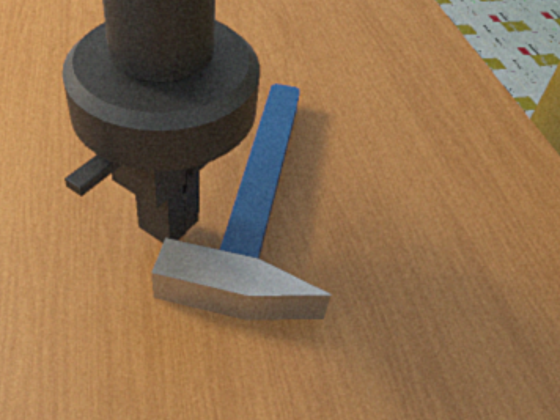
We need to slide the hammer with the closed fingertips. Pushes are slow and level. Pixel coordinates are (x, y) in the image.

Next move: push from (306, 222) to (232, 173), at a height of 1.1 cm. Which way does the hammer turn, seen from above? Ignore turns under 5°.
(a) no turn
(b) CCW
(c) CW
b
